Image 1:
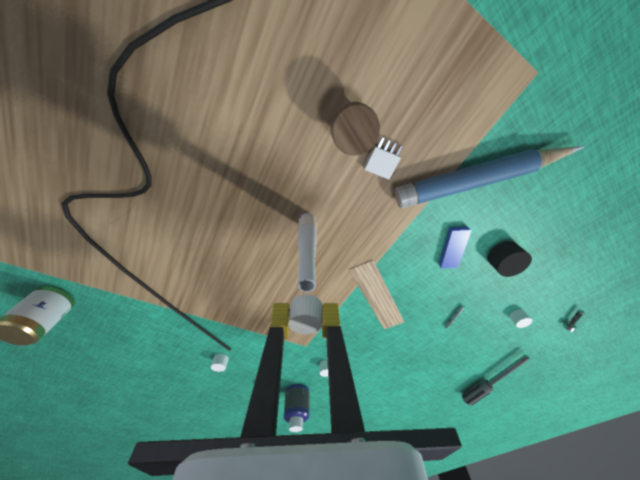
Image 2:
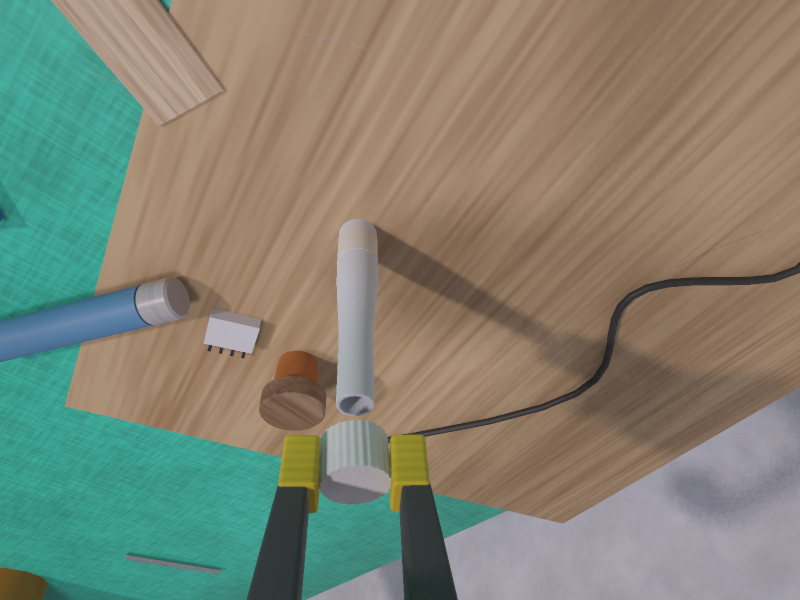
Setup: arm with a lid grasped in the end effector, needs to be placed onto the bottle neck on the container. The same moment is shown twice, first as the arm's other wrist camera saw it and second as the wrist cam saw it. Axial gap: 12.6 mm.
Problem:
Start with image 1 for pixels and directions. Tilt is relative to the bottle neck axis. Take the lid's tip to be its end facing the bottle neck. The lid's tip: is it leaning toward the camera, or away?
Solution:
toward
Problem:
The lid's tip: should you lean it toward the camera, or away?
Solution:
away
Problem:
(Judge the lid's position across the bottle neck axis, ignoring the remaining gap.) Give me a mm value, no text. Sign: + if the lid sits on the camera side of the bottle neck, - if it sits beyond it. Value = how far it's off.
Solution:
-2.2
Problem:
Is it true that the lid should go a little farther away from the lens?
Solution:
No
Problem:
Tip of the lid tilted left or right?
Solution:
Right
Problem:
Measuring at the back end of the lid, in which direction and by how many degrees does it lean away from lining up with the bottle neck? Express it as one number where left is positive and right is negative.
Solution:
+2.8°
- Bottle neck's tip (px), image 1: (306, 285)
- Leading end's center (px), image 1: (306, 304)
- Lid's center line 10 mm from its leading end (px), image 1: (305, 319)
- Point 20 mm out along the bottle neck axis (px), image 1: (306, 312)
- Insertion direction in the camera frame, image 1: [-0.06, -0.56, 0.83]
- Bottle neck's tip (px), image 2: (355, 405)
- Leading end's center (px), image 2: (354, 440)
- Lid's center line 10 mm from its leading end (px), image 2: (355, 474)
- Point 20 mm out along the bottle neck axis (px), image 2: (354, 470)
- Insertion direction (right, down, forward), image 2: [-0.05, -0.70, 0.72]
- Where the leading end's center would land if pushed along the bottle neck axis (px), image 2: (354, 400)
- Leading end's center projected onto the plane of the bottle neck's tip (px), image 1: (306, 288)
